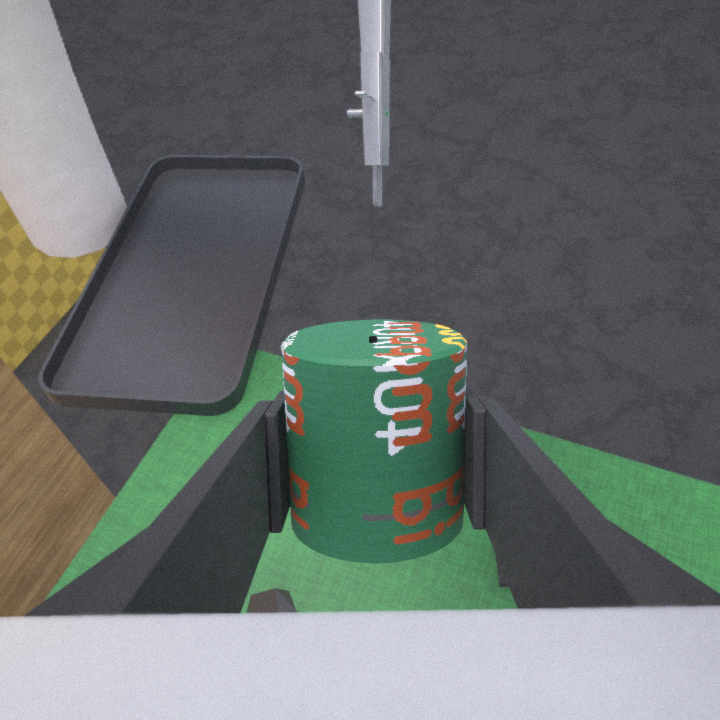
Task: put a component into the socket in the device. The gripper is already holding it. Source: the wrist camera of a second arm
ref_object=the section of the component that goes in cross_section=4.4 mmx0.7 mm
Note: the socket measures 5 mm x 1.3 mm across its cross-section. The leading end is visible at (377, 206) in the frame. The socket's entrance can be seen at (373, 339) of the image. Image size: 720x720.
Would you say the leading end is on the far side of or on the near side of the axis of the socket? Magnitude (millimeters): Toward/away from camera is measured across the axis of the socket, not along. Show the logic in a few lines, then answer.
Leading end at (377, 206), socket at (373, 339)
Gap along the axis ≈ 20.8 mm
Pushed straight in, it lands at (379, 340)
Its miss has a component of 0.9 px to the near side
Scale that way ≈ 1.44 px/mm
Offset = 0.9 / 1.44 = 0.6 mm
Answer: 0.6 mm to the near side
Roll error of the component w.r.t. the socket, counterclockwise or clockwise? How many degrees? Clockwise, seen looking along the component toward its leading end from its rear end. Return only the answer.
11° clockwise
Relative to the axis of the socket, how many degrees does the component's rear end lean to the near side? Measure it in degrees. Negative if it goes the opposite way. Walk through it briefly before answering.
If it were straight, the component would be seen about 88° from end-on
It's seen about 88° from end-on
Its rear end leans 88 - 88 = 0°
Answer: 0
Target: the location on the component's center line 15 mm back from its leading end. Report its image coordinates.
(376, 100)
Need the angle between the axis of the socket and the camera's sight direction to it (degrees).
77
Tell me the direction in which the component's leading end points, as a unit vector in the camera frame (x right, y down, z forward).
[0.02, 0.97, 0.25]
